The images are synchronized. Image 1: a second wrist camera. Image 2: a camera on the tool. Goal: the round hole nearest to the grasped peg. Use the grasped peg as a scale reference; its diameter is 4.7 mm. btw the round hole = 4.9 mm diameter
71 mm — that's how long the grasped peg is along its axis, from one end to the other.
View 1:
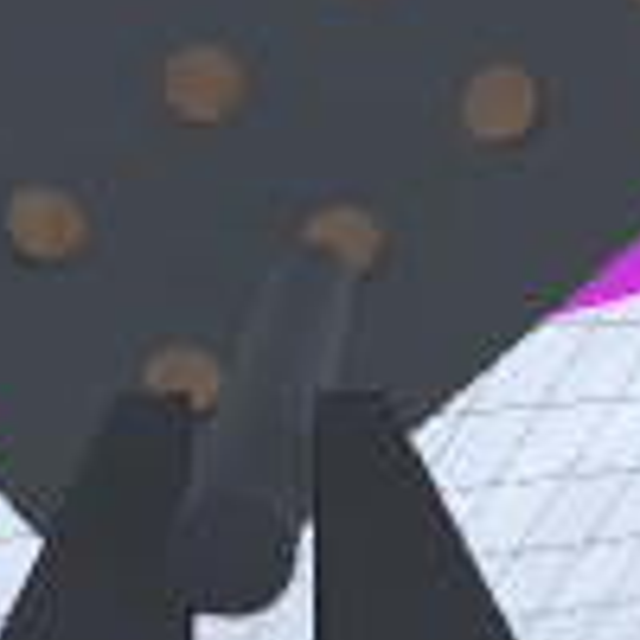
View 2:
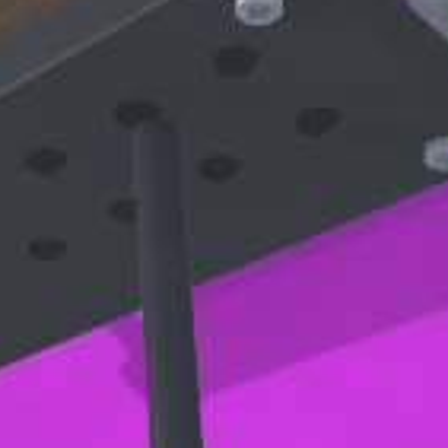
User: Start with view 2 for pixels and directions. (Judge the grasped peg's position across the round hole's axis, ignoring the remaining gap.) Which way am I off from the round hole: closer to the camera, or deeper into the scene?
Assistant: Closer to the camera.
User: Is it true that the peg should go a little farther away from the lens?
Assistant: Yes
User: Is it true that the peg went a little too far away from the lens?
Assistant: No
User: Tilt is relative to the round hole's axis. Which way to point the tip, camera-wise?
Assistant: Toward the camera.
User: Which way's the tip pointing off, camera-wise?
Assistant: Away from the camera.
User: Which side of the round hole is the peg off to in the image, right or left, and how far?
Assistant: Right, 1.8 mm
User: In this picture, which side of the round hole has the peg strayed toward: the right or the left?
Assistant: It has strayed toward the right.
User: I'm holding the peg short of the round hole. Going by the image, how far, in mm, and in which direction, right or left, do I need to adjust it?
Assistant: 1.8 mm, left
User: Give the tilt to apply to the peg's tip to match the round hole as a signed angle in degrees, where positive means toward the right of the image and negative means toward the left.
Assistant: +3°
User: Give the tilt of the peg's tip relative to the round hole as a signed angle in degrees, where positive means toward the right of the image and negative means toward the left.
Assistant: -3°
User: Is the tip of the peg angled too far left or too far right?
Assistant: Too far left
